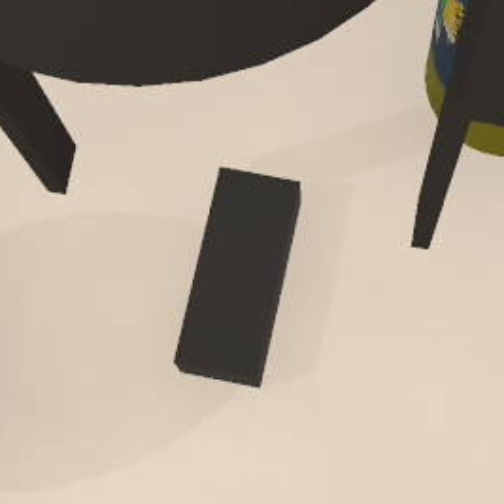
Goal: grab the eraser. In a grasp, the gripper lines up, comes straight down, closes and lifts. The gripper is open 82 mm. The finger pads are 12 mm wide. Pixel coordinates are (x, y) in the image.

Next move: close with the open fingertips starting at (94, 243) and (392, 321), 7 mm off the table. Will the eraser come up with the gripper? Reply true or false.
true
